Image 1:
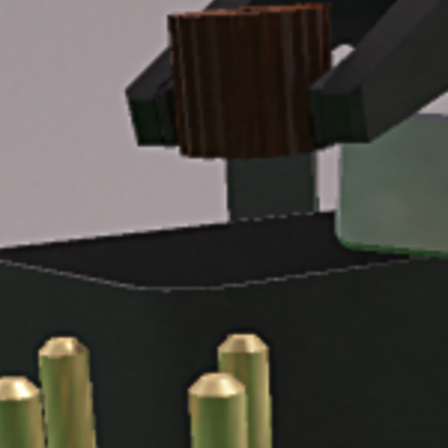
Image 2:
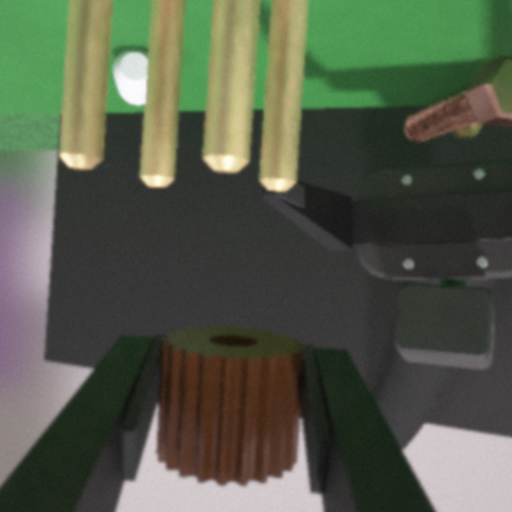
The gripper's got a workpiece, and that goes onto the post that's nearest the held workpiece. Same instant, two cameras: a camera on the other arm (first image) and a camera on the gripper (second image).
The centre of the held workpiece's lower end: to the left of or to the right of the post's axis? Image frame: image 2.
right

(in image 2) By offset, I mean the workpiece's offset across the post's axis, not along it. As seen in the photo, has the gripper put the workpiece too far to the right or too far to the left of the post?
It has put it too far to the right.

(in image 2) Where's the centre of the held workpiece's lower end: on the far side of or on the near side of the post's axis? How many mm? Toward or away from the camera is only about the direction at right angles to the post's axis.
2 mm to the near side

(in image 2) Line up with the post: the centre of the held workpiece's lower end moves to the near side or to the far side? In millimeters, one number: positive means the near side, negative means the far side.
-2

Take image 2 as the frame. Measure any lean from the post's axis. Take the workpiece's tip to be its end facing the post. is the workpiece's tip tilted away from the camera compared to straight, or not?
no

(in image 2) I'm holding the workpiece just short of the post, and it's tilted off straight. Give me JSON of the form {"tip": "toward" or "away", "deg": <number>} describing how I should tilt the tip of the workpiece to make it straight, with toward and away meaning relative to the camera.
{"tip": "away", "deg": 4}

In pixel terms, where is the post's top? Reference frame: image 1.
x=242, y=336

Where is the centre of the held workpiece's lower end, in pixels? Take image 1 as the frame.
x=258, y=148

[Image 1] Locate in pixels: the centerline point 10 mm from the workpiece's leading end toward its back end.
x=252, y=72

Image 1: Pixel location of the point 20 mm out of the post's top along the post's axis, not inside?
x=234, y=195

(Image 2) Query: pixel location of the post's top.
x=225, y=170

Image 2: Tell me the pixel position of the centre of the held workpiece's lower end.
x=233, y=340

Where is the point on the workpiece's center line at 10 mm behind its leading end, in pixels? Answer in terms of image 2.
x=229, y=404

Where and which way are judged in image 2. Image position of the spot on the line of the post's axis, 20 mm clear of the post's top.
x=216, y=297

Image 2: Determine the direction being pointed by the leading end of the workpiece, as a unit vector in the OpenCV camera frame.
[0.06, -1.00, -0.08]

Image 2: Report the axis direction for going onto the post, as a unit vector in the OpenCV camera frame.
[0.07, -1.00, -0.01]

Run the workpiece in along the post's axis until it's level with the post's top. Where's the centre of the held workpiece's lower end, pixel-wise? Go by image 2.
x=245, y=170

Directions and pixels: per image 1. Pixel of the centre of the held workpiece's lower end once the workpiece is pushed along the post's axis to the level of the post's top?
x=266, y=335

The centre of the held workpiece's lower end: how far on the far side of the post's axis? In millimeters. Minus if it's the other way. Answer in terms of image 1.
0

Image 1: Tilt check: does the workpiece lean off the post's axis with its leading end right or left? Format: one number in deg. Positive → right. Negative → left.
1
